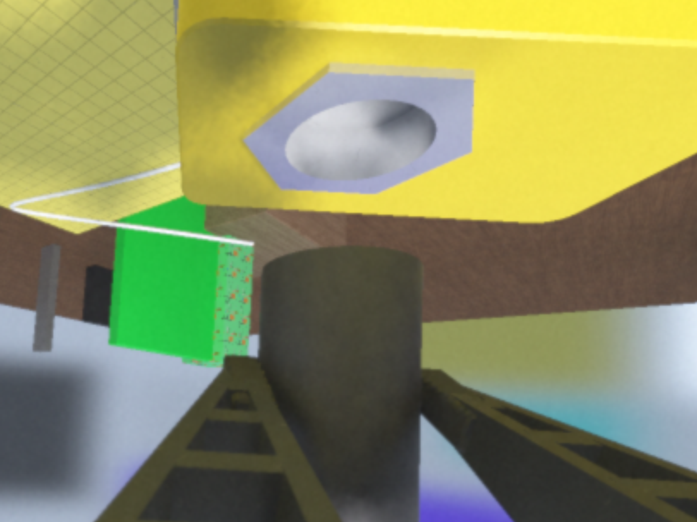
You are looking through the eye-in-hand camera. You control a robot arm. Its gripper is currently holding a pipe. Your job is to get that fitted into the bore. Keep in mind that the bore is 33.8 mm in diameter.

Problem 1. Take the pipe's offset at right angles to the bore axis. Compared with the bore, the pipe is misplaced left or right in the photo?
Left
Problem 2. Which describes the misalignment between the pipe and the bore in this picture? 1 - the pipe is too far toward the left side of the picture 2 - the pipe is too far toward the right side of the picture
1
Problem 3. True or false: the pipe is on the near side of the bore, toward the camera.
True
